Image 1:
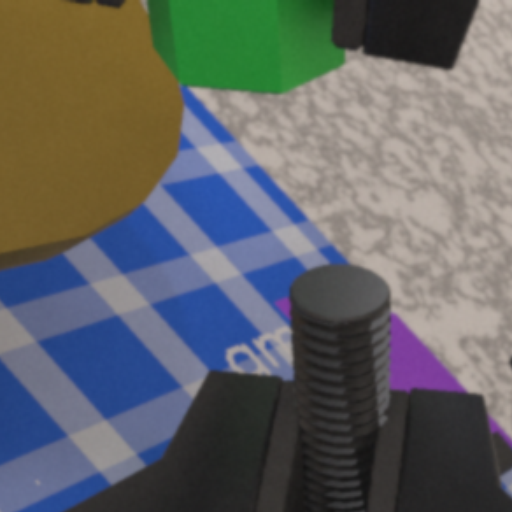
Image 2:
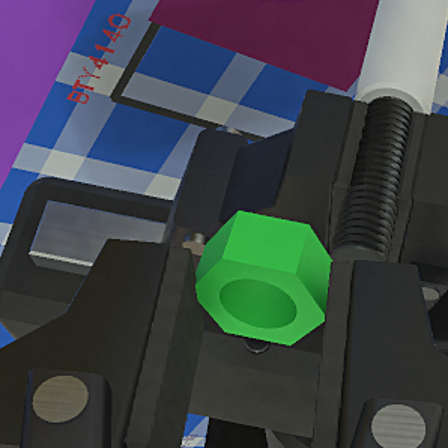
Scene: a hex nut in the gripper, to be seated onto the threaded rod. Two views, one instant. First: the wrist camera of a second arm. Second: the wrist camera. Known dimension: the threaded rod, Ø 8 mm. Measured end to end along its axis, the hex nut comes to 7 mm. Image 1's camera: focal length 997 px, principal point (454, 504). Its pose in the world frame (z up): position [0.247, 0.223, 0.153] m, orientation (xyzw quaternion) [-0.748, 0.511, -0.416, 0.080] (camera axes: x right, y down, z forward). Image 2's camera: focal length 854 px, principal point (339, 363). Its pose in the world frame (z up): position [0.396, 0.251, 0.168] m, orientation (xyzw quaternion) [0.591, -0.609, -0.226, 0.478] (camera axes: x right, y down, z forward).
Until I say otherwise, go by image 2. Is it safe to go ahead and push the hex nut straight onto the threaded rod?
No. Move the hex nut 10 mm right and 12 mm to the far side. Then guide it straight on.
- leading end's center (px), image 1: (249, 59)
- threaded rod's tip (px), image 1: (340, 289)
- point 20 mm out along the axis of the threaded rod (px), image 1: (335, 10)
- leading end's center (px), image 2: (272, 255)
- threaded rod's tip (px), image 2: (356, 267)
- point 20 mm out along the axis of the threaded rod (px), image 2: (327, 399)
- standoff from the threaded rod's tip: 11 mm
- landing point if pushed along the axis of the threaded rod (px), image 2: (294, 181)
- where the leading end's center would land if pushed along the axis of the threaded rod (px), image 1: (259, 193)
